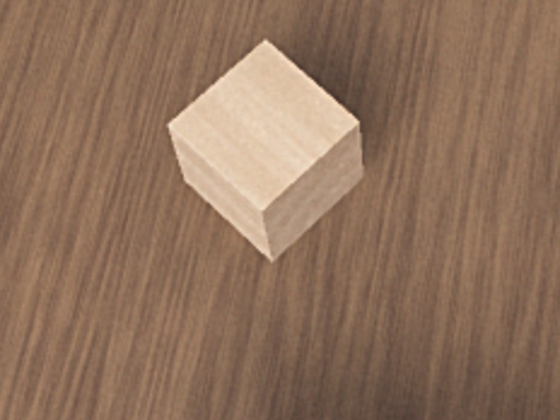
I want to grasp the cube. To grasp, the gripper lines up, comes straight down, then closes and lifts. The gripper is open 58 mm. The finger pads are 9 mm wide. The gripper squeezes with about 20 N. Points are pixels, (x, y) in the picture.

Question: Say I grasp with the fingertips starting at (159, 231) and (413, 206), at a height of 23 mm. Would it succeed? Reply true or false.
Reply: false
